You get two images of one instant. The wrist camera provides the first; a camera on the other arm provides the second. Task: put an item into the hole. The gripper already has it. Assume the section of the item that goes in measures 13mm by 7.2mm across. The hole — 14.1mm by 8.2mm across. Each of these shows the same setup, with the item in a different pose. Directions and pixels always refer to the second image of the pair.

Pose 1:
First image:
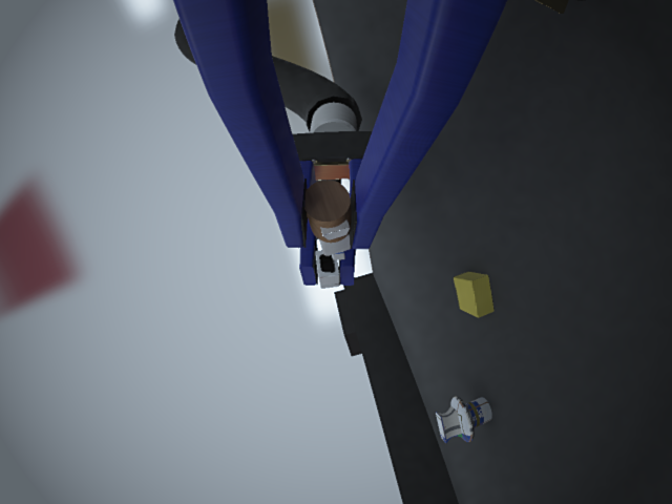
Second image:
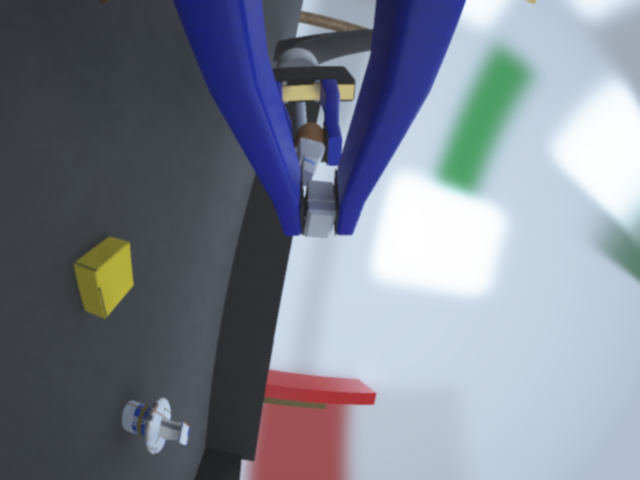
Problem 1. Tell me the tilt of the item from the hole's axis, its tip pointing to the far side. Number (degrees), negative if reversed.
-2
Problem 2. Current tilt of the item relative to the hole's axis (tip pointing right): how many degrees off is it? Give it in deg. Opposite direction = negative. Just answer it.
-4
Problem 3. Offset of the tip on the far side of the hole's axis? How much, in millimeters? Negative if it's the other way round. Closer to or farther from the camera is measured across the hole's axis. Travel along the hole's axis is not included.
-2
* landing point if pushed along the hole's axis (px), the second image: (305, 192)

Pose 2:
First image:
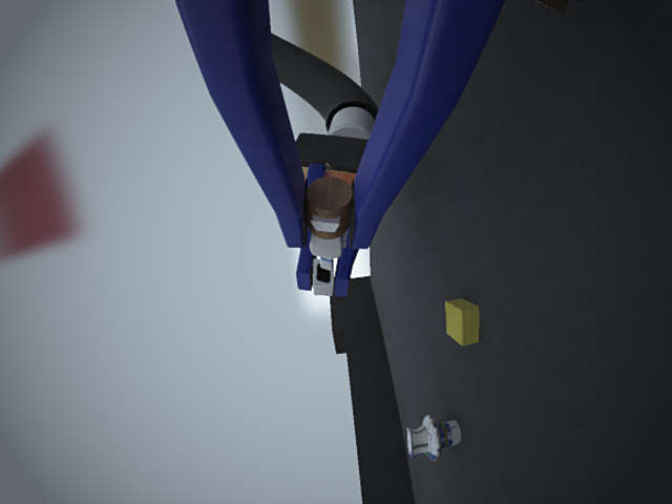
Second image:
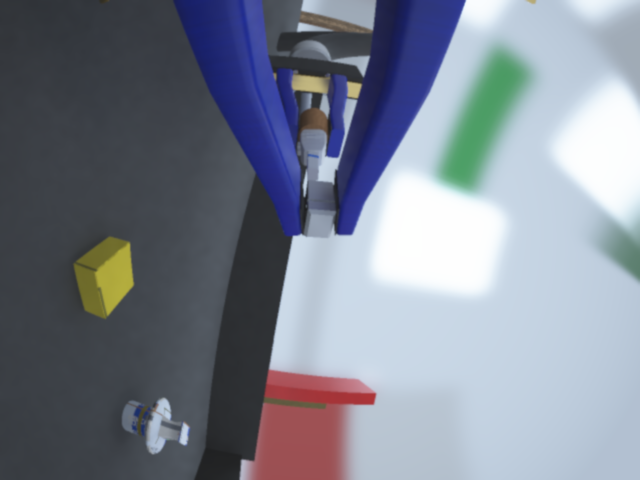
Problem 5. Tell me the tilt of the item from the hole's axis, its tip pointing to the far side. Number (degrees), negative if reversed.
11
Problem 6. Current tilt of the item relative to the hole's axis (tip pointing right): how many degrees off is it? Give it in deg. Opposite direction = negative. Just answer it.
-2
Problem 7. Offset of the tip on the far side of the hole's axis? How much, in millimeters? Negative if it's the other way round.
0
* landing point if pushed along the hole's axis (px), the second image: (313, 194)
